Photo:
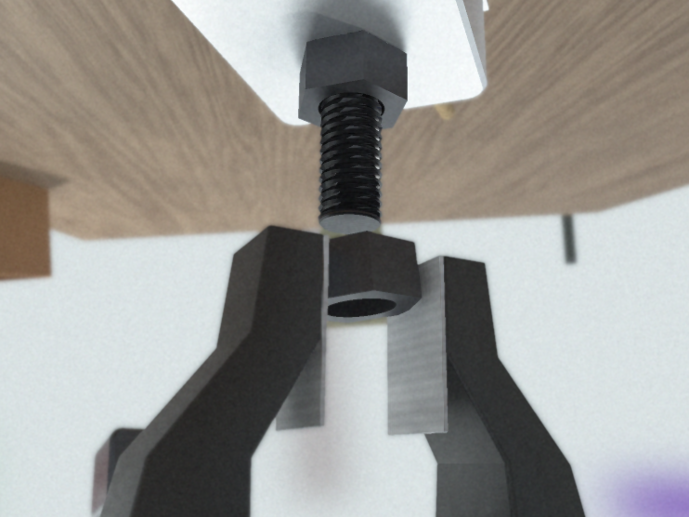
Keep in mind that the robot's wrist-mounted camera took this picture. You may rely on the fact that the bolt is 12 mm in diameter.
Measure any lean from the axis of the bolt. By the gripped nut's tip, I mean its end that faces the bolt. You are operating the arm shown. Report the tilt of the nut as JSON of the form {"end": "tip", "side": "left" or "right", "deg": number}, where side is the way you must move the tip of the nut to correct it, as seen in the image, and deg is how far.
{"end": "tip", "side": "right", "deg": 6}
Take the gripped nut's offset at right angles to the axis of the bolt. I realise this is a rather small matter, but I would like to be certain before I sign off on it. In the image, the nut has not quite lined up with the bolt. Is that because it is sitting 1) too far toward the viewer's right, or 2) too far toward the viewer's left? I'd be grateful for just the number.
1
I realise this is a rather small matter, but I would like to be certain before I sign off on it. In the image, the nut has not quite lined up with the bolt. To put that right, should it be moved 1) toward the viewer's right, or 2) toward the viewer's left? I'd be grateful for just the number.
2
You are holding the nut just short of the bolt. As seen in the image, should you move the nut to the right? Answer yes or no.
No
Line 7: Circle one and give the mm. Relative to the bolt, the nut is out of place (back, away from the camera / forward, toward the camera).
Forward, toward the camera, 2.1 mm
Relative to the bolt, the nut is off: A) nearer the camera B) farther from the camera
A
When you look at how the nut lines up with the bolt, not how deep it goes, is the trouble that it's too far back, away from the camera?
No
